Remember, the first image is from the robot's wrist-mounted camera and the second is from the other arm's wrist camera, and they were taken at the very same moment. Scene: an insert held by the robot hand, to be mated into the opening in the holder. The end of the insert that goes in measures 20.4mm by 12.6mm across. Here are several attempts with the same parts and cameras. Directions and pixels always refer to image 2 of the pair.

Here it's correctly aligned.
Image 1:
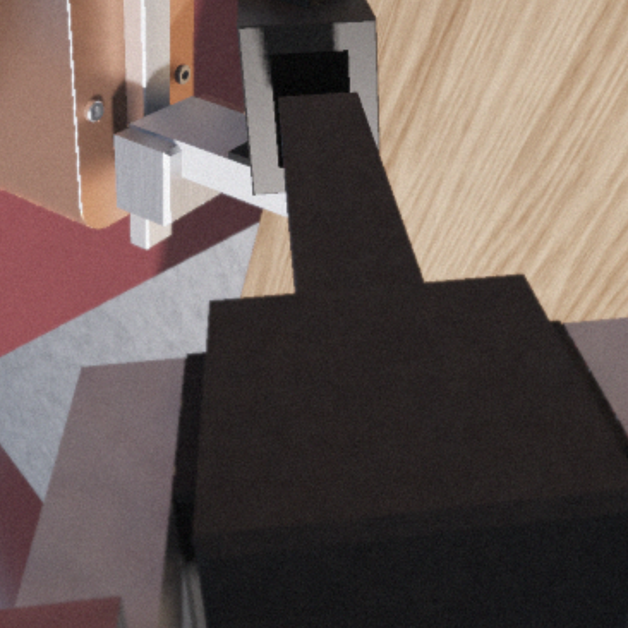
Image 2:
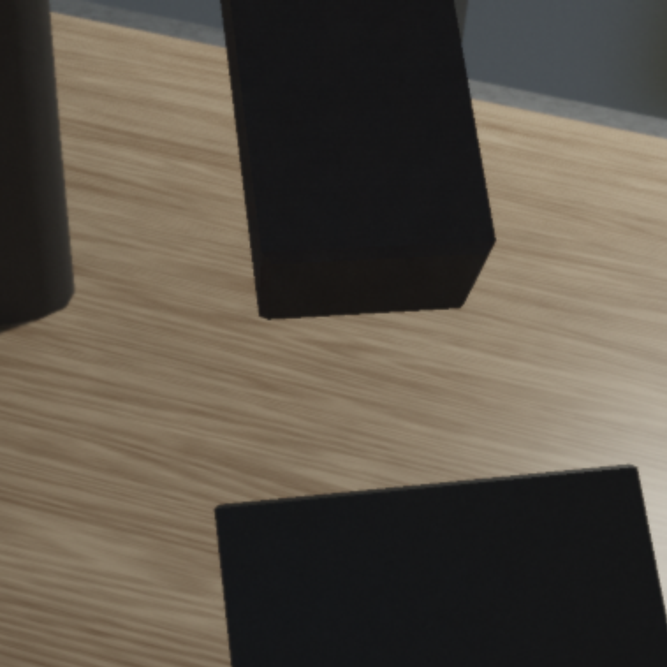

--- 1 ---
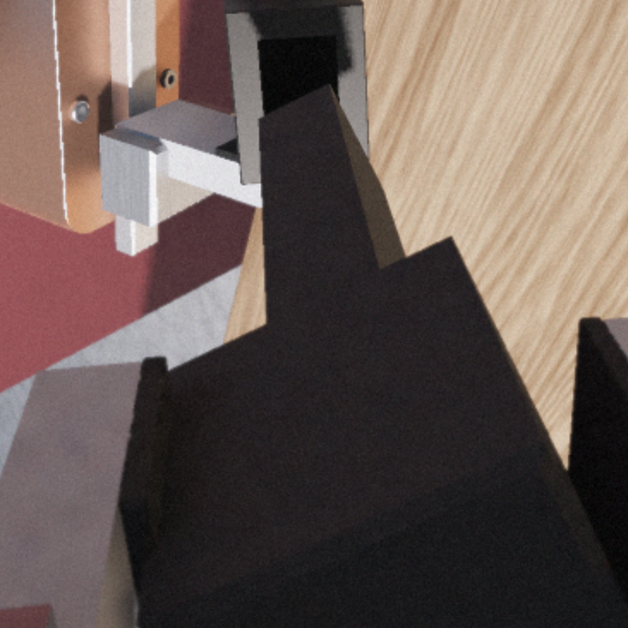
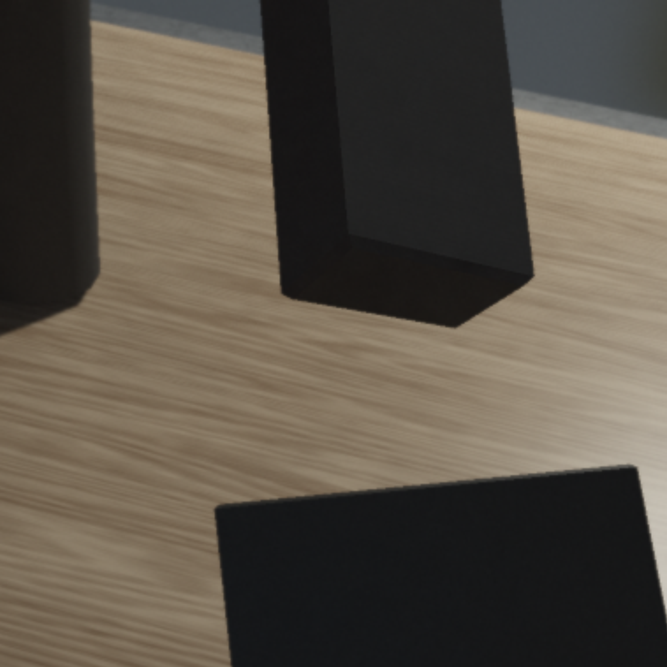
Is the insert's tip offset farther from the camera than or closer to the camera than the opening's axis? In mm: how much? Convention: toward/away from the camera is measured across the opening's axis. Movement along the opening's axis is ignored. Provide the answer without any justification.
2.4 mm farther

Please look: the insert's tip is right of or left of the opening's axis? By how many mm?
3.2 mm right

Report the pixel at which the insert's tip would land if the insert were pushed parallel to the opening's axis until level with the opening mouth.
x=444, y=519
